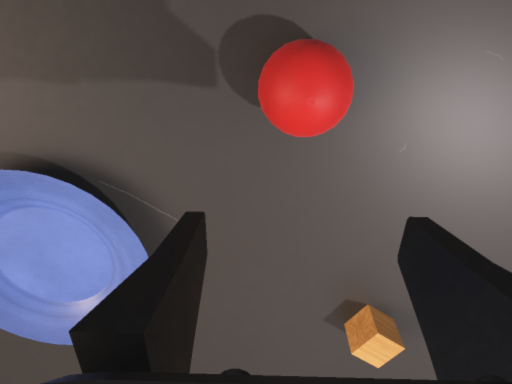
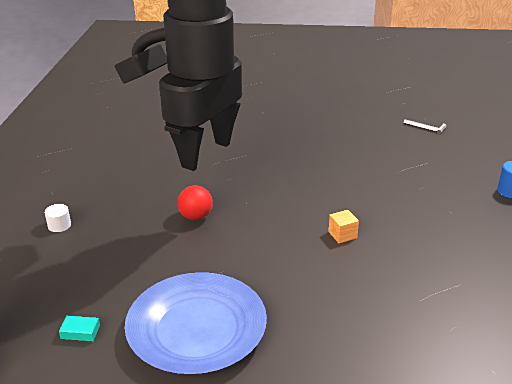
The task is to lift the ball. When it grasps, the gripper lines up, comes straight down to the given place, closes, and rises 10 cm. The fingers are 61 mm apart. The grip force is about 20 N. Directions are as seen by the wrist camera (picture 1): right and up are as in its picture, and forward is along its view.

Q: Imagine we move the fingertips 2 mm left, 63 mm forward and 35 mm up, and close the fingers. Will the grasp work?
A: No.
